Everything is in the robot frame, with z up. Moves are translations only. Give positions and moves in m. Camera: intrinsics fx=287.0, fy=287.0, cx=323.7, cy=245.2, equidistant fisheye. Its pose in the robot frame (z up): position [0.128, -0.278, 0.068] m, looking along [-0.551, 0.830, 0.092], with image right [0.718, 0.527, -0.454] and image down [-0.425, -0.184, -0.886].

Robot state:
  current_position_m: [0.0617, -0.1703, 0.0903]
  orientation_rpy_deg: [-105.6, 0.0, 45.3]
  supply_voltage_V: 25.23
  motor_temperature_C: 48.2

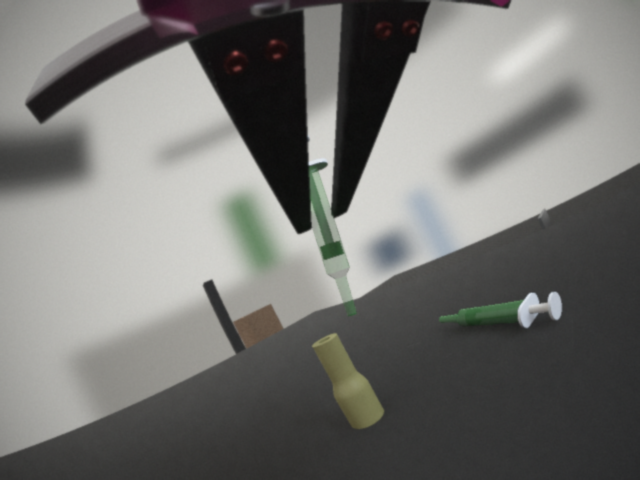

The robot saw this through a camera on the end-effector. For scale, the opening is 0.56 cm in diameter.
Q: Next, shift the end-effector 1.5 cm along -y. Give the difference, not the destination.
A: [0.0000, -0.0150, 0.0000]
